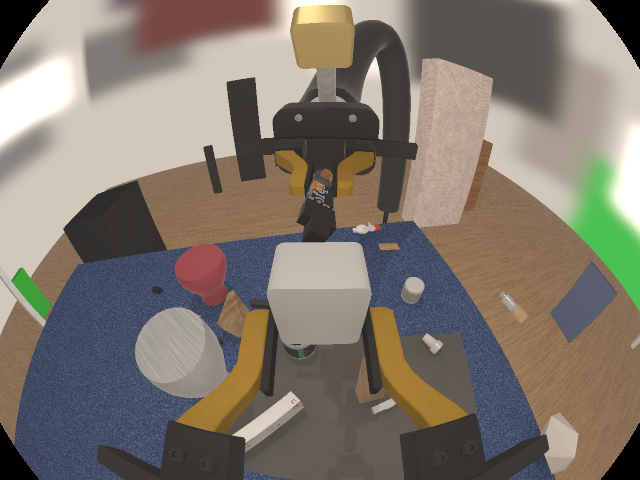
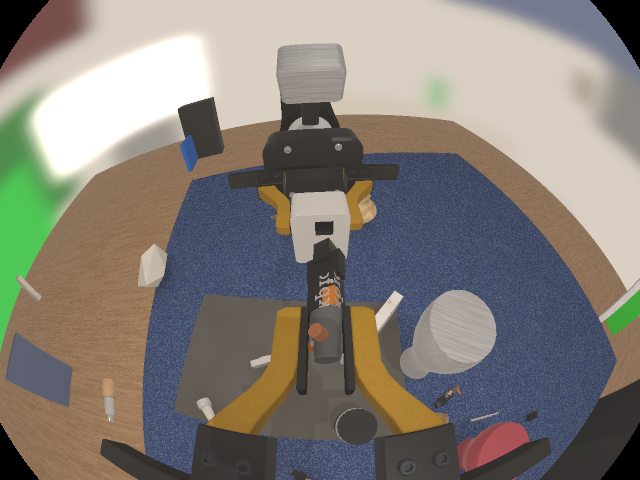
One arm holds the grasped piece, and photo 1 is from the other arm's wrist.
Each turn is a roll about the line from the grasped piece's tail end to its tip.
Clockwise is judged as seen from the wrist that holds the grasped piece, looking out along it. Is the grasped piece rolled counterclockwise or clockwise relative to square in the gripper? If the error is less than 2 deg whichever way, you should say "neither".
Counterclockwise
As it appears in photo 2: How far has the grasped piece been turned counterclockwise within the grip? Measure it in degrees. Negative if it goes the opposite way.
31
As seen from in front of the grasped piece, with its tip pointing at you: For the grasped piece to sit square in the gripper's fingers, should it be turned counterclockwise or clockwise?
Counterclockwise
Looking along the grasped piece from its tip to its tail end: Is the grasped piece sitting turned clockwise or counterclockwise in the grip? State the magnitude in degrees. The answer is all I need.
Clockwise, 31 deg
